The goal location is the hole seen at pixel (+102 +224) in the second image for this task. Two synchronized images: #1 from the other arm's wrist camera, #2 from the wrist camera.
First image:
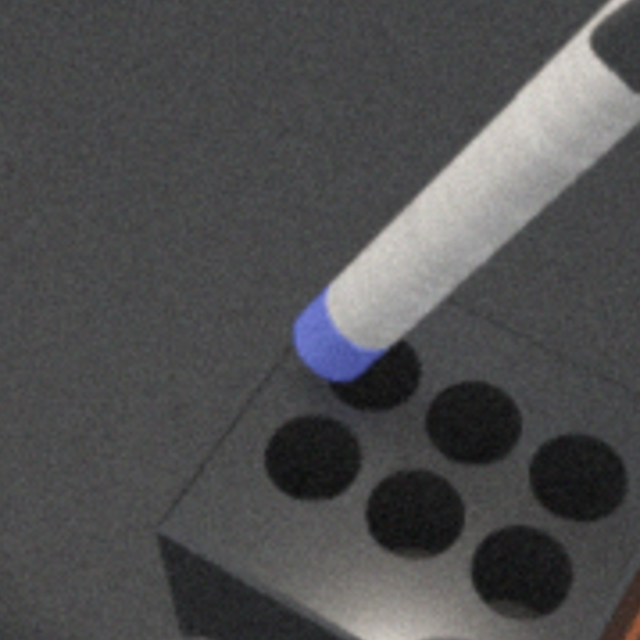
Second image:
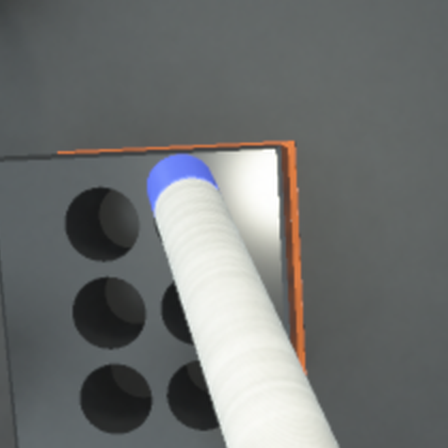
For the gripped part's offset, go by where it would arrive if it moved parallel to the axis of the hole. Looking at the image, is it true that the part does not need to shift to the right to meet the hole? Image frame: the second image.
Yes
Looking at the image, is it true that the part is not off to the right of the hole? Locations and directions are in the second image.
No
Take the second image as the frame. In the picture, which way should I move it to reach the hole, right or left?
left
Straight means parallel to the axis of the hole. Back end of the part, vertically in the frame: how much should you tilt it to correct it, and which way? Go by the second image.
24°, up
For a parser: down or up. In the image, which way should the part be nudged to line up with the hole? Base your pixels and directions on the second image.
down
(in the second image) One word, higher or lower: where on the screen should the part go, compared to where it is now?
lower
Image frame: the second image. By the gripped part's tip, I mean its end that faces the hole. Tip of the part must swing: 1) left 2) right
2
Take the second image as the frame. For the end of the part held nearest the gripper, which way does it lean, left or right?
right
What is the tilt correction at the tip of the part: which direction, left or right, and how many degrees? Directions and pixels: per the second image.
Right, 17°
